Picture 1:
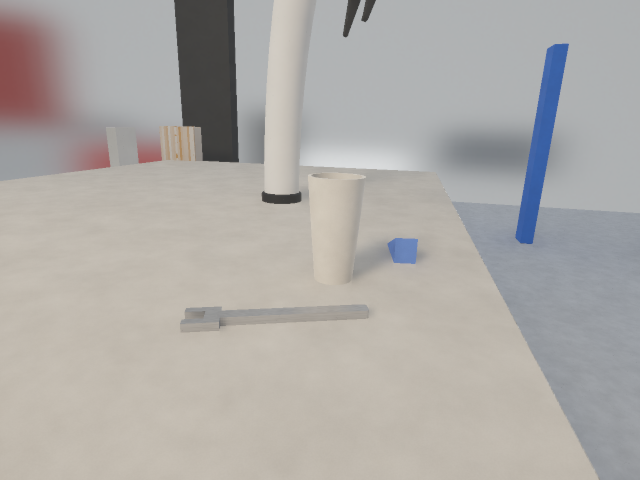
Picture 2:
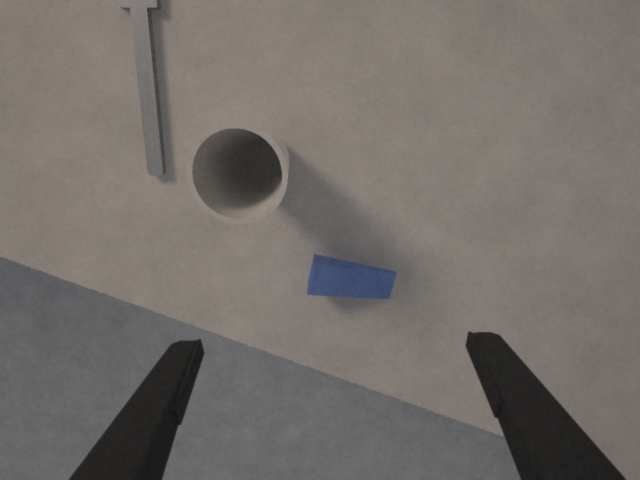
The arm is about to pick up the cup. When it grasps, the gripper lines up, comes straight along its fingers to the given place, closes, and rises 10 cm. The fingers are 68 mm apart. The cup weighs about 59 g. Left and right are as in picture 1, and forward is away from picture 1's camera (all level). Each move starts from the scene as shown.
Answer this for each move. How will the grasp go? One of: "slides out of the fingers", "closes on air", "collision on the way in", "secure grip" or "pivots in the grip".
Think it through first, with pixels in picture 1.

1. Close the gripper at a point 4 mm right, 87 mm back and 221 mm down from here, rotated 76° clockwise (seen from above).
Open fingertips: [324, 251] and [381, 244]
Their height above the table: 45 mm
Way in: clear.
Between the pads: nothing. They close 7 mm to the side of it.
Answer: closes on air

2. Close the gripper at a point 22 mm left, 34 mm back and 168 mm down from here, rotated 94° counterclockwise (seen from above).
Open fingertips: [299, 187] and [357, 186]
Their height above the table: 99 mm
Way in: clear.
The fingers overlap it by 17 mm from their tips.
They meet a corner or a slope.
That's too steep for friction to hold.
Answer: slides out of the fingers

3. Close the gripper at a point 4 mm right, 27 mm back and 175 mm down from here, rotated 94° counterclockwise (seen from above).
Open fingertips: [323, 193] and [379, 192]
Their height above the table: 92 mm
Way in: a finger hits the cup at [322, 173].
Answer: collision on the way in

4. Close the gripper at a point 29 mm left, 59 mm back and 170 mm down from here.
Open fingertips: [317, 187] and [330, 198]
Their height above the table: 97 mm
Way in: clear.
The fingers overlap it by 19 mm from their tips.
Width at the pads: 58 mm
Once gripped, the pads press on it about 10° from head-on.
Weight: about 59 g
Center of mass: [334, 229]
The pads can hold that.
Answer: secure grip

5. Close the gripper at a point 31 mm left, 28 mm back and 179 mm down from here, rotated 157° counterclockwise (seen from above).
Open fingertips: [314, 201] and [326, 191]
Their height above the table: 87 mm
Way in: a finger hits the cup at [308, 175].
Answer: collision on the way in
